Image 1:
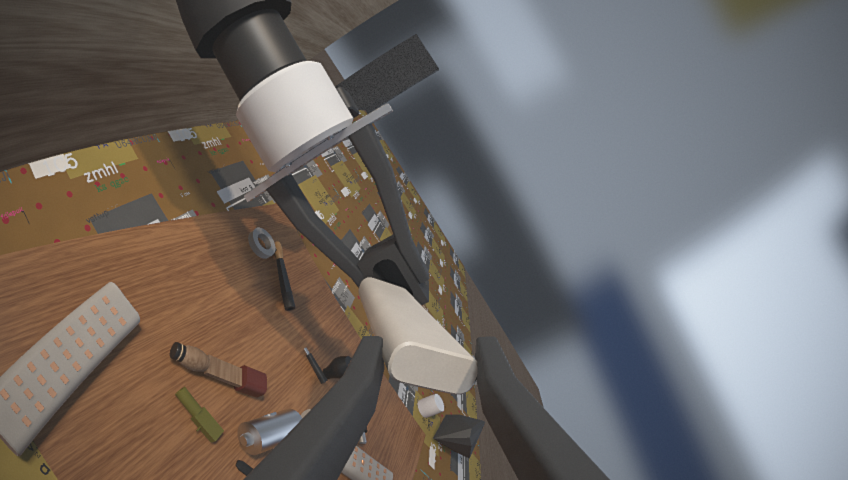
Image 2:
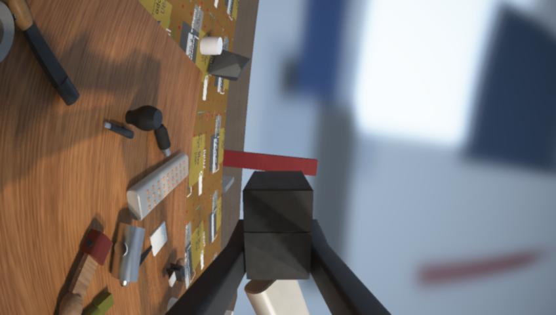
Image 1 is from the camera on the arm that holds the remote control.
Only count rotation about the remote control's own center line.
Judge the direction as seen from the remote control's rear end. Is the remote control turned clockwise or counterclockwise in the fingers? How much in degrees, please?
clockwise, 20.4 deg
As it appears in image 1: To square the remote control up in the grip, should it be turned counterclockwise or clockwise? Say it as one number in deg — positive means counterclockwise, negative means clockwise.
20.4
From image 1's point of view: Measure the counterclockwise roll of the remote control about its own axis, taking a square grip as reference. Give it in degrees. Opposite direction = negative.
-20.4
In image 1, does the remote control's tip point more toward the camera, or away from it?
away
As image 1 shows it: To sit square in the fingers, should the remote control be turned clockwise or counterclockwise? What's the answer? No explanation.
counterclockwise
